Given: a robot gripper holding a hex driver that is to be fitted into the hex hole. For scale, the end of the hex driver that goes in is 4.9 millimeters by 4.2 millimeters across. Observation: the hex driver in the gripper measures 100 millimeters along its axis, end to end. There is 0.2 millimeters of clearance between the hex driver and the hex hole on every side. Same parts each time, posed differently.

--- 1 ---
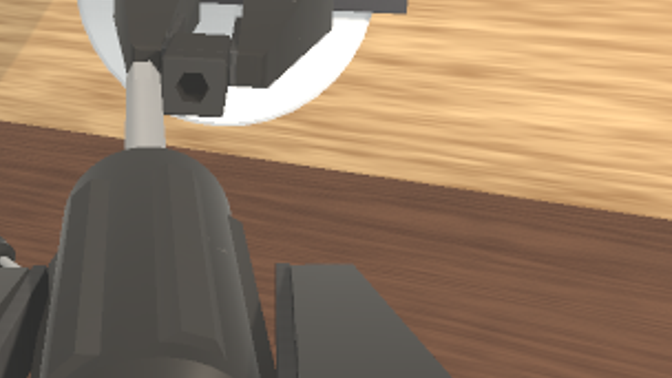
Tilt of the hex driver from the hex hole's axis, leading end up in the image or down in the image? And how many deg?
up, 5°

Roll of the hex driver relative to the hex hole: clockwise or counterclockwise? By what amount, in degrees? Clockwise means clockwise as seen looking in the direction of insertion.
counterclockwise, 6°

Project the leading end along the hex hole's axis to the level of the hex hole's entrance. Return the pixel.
[147, 67]

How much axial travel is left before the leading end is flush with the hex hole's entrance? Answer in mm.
Unclear from nearly end-on: about 0 to 11 mm. A side view would settle it.

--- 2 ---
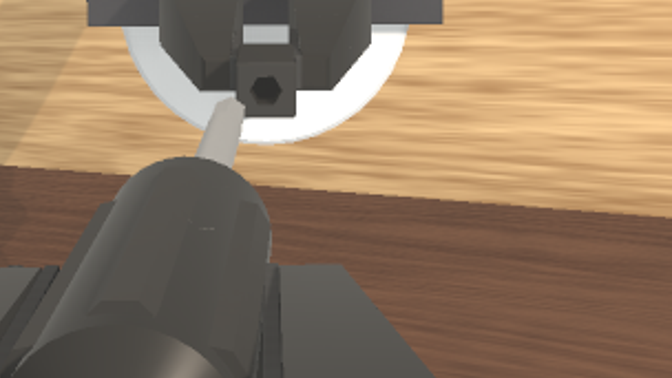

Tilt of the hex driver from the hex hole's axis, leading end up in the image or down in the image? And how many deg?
up, 2°

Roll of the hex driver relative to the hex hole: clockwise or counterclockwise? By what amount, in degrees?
counterclockwise, 23°

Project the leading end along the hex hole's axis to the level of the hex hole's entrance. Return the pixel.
[232, 94]

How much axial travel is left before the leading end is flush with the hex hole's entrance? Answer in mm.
Unclear from nearly end-on: about 1 to 21 mm. A side view would settle it.

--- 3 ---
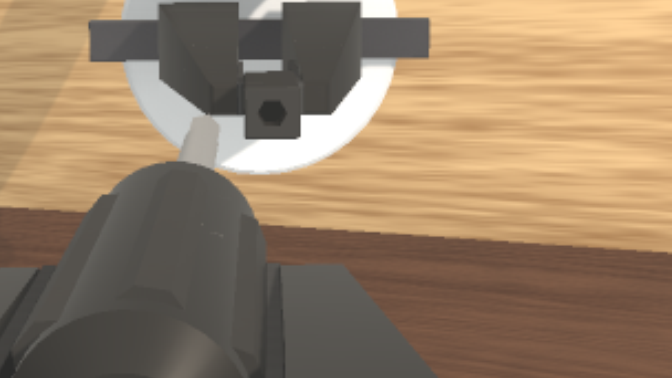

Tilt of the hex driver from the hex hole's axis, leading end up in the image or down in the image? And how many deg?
up, 2°

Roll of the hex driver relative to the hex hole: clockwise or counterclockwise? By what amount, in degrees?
counterclockwise, 13°

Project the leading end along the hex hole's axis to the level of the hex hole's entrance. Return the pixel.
[210, 101]

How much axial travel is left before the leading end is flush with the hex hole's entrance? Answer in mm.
Unclear from nearly end-on: about 13 to 34 mm. A side view would settle it.

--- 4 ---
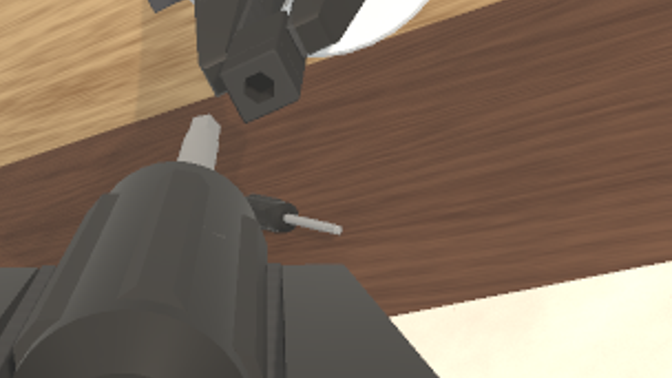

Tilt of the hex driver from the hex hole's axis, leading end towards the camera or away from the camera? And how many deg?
away, 10°

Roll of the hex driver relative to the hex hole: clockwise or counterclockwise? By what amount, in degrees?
clockwise, 14°

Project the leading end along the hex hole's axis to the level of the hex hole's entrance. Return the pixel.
[212, 108]

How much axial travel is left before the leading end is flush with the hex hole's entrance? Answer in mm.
8.8 mm

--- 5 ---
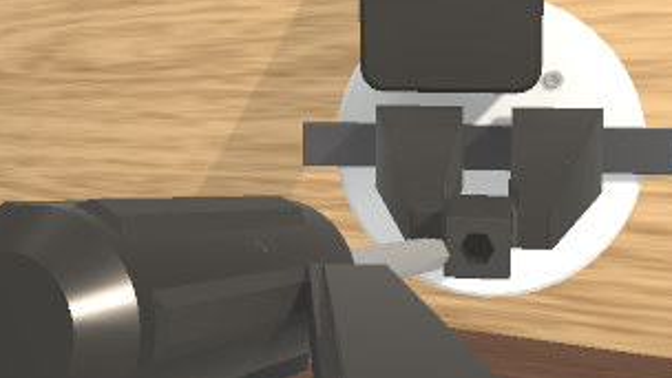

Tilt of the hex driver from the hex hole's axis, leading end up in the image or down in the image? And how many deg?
down, 7°

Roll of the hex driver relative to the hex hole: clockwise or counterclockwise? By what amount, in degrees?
clockwise, 3°

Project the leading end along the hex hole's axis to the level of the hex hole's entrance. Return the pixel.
[435, 246]

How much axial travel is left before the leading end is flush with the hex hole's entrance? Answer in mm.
Unclear from nearly end-on: about 0 to 10 mm. A side view would settle it.

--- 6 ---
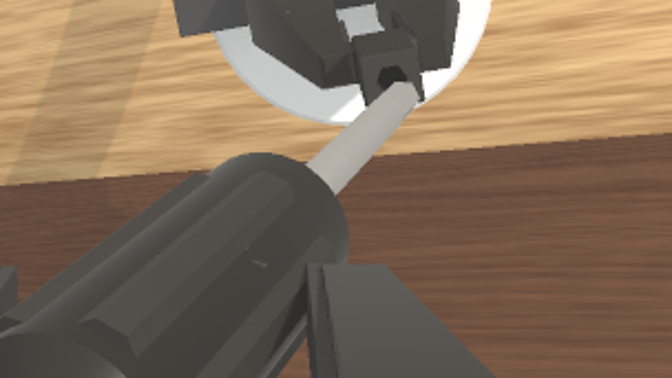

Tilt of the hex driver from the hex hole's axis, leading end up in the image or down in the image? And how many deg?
up, 3°

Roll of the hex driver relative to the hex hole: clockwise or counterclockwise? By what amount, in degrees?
clockwise, 10°

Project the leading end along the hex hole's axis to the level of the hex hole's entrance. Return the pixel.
[390, 68]

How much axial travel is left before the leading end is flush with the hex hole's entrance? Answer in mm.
Unclear from nearly end-on: about 8 to 28 mm. A side view would settle it.

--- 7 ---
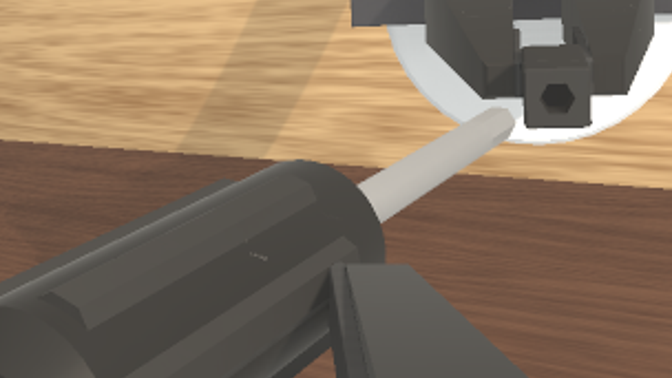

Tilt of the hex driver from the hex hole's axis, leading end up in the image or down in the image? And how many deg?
up, 2°

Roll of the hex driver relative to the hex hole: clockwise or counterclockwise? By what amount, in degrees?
counterclockwise, 1°

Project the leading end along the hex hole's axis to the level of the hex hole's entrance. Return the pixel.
[501, 104]

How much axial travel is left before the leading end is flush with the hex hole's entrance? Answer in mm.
Unclear from nearly end-on: about 0 to 17 mm. A side view would settle it.

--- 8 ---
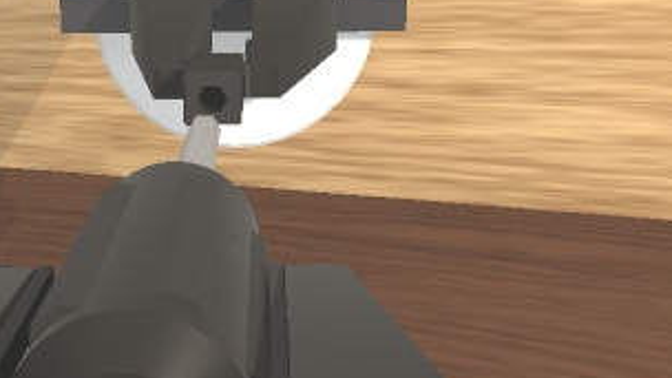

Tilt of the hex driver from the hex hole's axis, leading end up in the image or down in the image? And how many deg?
0°

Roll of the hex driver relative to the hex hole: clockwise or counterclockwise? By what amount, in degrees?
0°

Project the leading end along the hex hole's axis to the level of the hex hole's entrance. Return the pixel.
[212, 99]

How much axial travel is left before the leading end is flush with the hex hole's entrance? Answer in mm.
Unclear from nearly end-on: about 10 to 30 mm. A side view would settle it.
